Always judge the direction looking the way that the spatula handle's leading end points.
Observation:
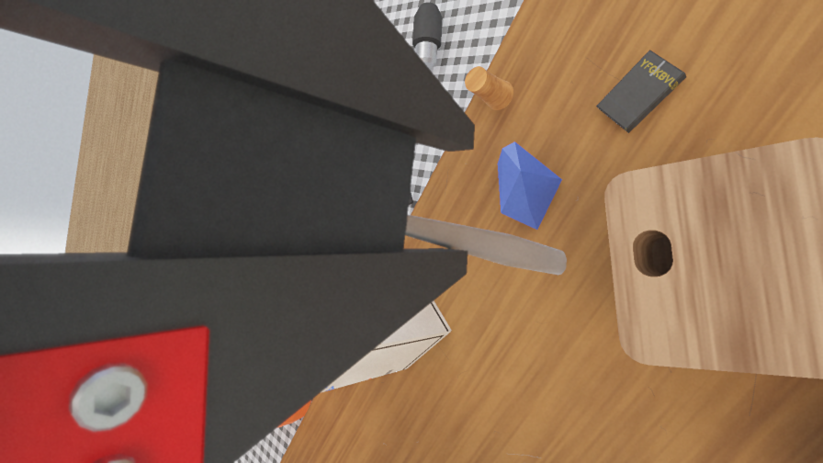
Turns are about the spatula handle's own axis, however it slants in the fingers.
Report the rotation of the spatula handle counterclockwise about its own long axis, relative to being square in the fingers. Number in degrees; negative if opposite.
1.4
